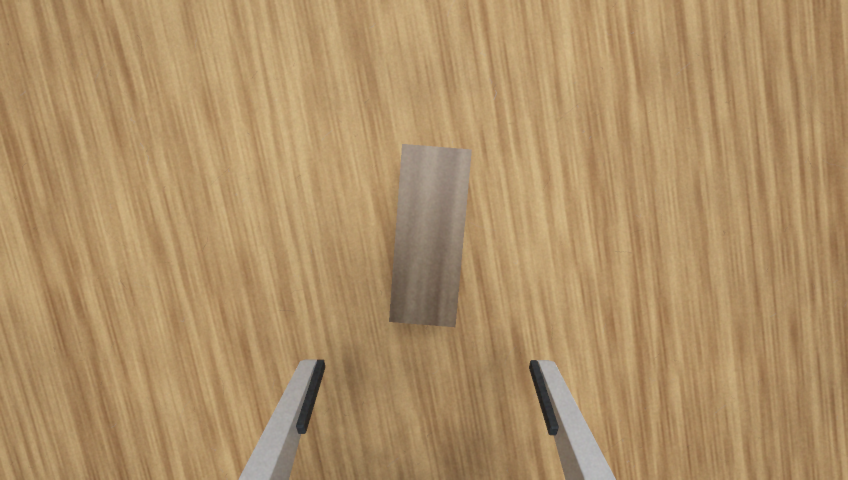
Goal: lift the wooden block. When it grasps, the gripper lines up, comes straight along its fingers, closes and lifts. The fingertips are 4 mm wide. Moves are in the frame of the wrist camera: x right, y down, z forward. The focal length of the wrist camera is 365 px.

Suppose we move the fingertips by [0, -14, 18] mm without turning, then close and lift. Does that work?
Yes.

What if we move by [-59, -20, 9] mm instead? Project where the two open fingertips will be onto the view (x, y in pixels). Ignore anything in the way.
[176, 302] and [366, 302]

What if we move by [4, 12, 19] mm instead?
[348, 374] and [526, 375]
